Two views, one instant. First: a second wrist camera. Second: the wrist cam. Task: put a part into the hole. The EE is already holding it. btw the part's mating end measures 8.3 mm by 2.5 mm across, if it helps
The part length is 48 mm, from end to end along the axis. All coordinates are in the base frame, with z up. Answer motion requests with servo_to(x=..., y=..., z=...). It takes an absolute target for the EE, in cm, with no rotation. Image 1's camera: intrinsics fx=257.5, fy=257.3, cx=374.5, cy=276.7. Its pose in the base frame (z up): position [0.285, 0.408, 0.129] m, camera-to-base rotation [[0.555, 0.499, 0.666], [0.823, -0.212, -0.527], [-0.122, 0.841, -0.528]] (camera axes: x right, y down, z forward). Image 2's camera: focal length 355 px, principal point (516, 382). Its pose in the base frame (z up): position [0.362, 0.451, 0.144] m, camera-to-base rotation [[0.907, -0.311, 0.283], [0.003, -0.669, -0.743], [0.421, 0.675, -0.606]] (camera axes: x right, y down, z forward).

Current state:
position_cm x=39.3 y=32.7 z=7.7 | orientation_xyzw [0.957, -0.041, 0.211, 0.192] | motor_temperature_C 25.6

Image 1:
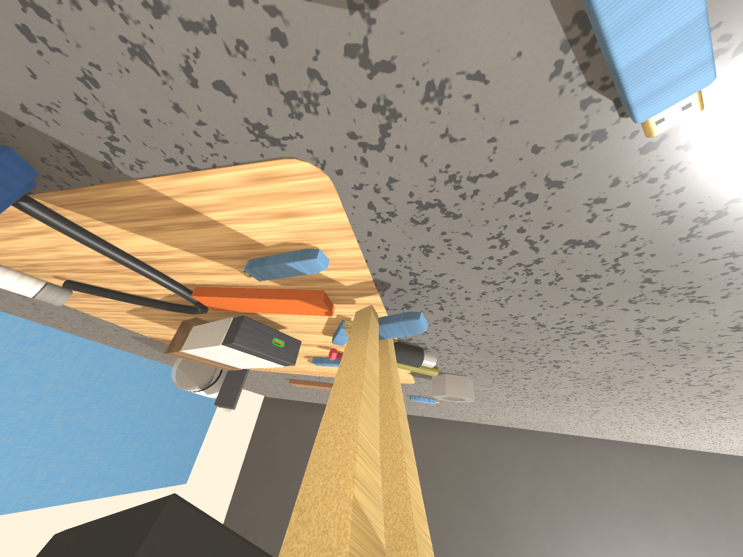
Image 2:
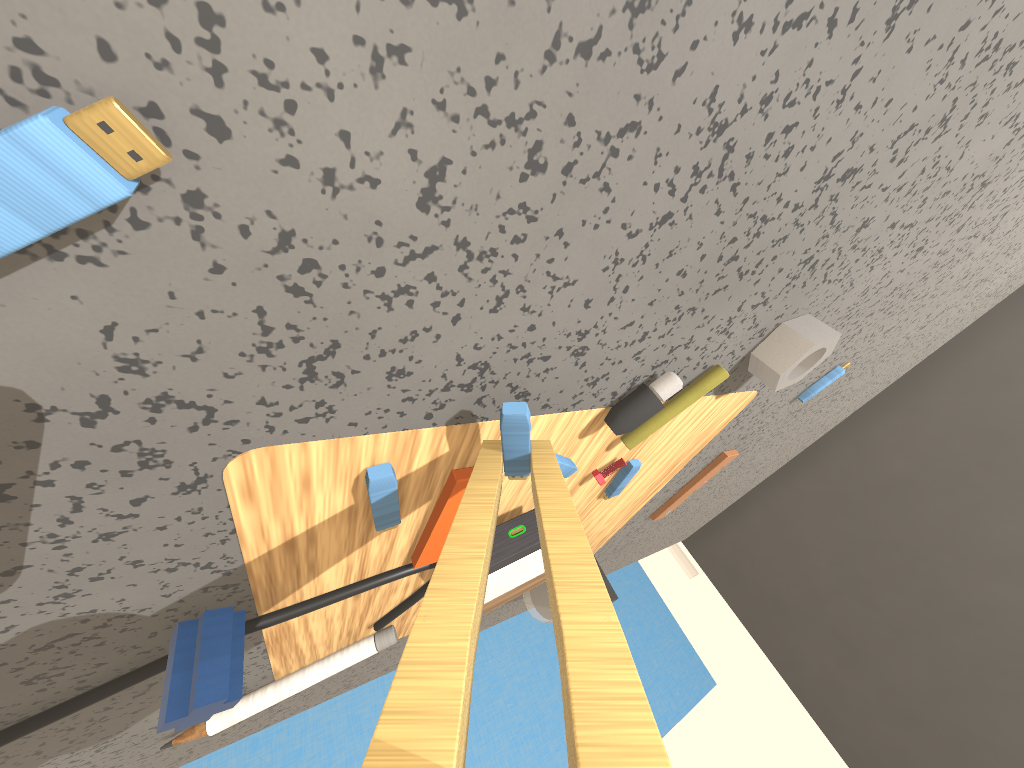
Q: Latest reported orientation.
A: [0.957, -0.041, 0.211, 0.192]
